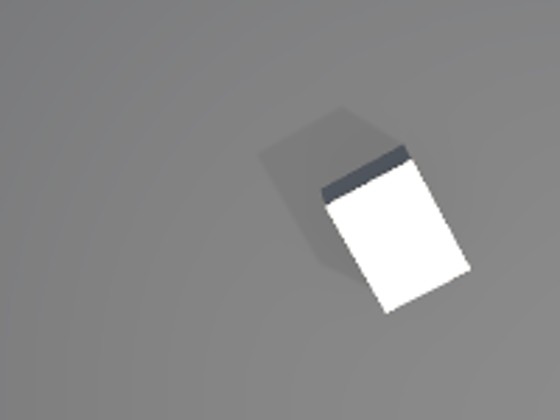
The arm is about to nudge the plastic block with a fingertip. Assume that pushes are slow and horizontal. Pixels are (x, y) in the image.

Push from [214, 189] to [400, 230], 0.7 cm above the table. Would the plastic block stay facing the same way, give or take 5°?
No.
